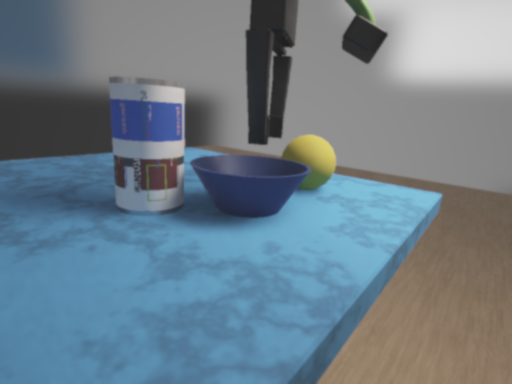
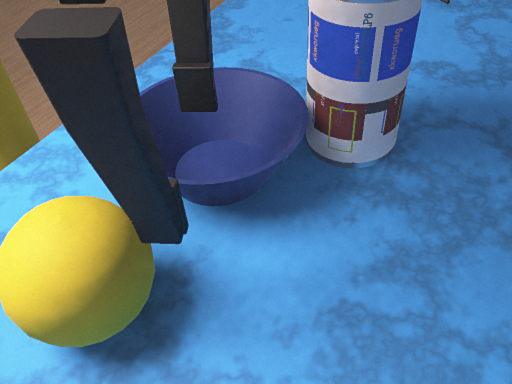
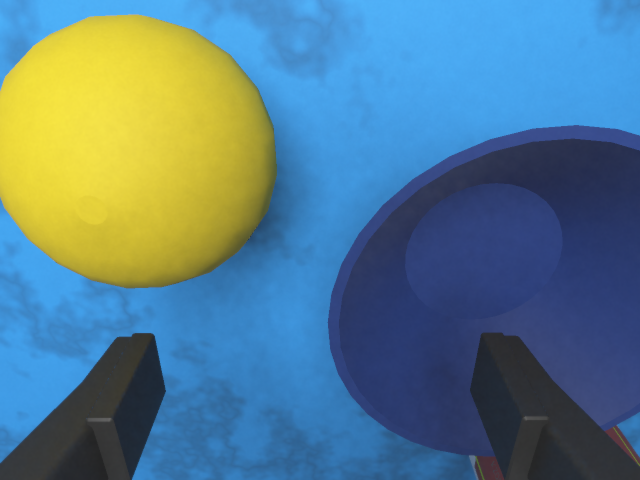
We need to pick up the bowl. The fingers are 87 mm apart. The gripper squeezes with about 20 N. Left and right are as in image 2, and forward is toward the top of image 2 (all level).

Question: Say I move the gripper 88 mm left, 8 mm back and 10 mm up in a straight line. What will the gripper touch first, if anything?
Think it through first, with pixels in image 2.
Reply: Path of the gripper's tip: (184, 161) to (4, 165)
Height above the table: 67 mm to 77 mm
After 22 mm, a finger hits the ball at (91, 231).
Answer: The ball
